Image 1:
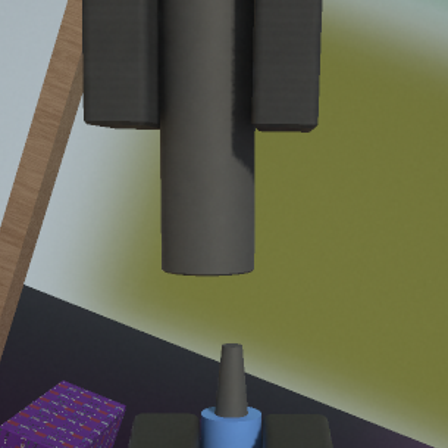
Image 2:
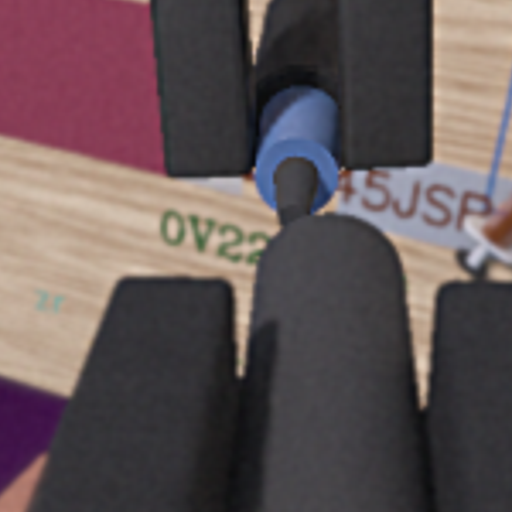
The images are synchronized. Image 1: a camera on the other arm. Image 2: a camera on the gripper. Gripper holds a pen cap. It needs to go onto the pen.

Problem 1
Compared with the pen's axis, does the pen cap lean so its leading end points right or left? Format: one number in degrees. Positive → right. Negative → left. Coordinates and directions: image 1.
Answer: 1
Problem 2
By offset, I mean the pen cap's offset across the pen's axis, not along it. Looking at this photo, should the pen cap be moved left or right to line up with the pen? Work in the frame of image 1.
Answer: It should be moved right.
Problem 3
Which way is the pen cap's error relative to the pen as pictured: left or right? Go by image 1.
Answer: Left
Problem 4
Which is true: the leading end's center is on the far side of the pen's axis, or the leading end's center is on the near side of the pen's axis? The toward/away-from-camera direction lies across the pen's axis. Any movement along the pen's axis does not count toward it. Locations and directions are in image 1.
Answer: Far side
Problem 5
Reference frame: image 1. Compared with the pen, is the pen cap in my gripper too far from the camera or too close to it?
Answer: It's too far from the camera.
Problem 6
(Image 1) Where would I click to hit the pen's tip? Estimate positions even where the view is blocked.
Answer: (232, 345)
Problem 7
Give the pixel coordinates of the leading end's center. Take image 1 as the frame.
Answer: (208, 270)
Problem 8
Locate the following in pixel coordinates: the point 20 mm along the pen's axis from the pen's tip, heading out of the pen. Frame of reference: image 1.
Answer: (233, 216)
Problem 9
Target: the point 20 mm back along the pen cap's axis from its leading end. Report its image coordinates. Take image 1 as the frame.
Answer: (207, 138)
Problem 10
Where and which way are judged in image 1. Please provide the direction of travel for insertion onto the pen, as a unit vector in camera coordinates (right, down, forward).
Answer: [-0.01, 0.98, 0.19]
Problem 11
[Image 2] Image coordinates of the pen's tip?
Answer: (292, 219)
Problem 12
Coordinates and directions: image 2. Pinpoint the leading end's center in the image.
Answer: (328, 279)
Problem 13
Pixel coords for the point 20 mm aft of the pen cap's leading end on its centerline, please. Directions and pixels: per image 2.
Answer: (329, 397)
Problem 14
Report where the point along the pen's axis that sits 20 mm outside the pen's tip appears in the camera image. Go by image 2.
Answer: (283, 314)
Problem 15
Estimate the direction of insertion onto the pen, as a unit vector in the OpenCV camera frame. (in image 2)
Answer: [0.09, -0.56, 0.82]
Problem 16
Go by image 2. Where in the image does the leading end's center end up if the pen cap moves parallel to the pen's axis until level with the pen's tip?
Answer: (330, 227)
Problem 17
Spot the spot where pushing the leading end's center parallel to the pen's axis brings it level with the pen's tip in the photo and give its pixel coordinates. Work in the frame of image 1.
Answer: (207, 343)
